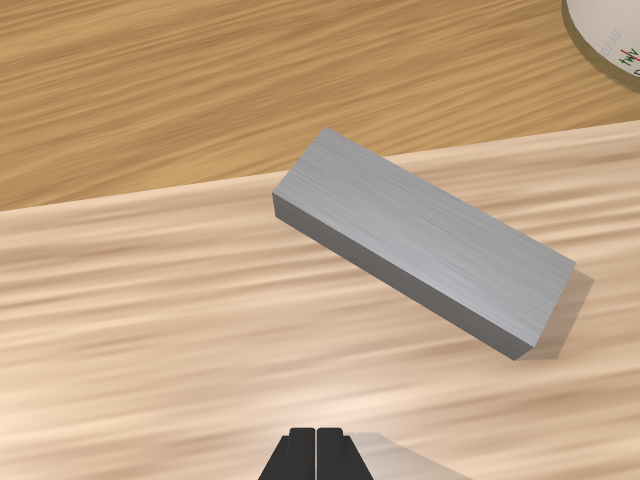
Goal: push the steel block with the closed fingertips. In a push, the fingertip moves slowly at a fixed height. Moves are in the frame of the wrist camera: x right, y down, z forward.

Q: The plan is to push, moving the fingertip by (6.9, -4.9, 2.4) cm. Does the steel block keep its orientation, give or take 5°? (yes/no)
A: no

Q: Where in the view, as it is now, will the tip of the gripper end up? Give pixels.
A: (566, 253)
